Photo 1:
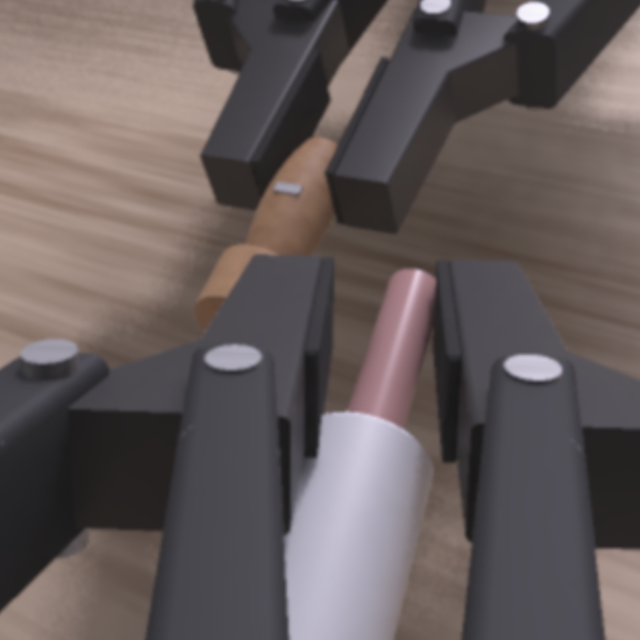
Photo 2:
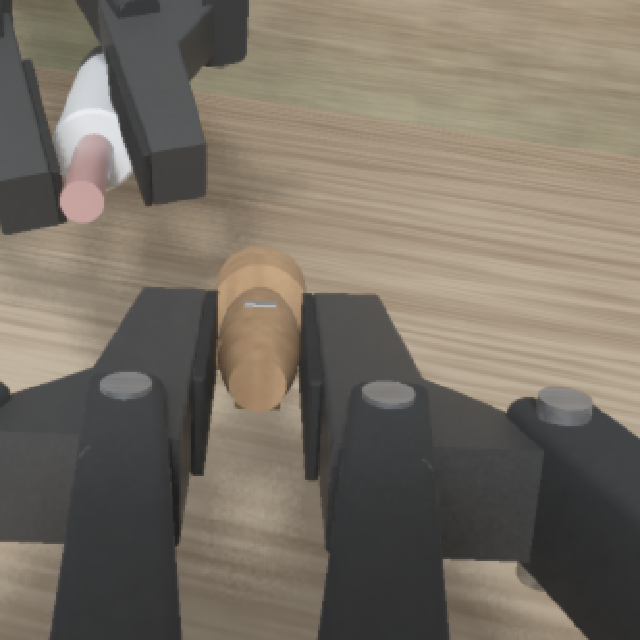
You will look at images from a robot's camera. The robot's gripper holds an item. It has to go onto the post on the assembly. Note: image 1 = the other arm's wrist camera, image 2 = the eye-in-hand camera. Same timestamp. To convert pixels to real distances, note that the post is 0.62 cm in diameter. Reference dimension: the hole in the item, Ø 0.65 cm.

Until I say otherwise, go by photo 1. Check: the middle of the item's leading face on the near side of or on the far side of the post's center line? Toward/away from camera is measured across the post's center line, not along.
Far side
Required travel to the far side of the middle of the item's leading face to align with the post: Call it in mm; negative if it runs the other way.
-21.3
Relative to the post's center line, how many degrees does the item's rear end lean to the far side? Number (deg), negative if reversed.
-7
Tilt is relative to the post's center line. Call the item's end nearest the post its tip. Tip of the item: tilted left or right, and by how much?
Left by 3°
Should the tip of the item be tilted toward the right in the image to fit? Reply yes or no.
yes
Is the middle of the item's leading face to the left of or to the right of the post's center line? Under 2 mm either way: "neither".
Left
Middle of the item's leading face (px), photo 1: [237, 328]
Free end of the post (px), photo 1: [415, 288]
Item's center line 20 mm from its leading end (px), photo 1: [293, 216]
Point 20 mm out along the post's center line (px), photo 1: [449, 175]
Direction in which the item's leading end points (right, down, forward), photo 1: [-0.33, 0.72, -0.61]
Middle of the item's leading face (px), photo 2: [260, 287]
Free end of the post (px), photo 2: [82, 201]
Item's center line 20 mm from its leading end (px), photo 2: [259, 341]
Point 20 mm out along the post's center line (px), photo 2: [67, 260]
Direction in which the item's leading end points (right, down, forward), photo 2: [0.04, -0.30, 0.95]
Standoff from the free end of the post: 1.0 mm
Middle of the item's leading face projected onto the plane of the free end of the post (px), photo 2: [260, 284]
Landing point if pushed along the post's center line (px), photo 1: [235, 334]
